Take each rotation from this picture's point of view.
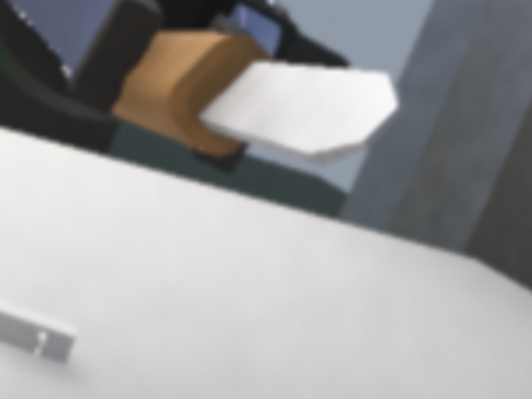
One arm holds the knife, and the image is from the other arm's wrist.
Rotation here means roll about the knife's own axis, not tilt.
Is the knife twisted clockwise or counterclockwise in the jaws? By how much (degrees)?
clockwise, 19.5°
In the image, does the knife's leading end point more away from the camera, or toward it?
toward
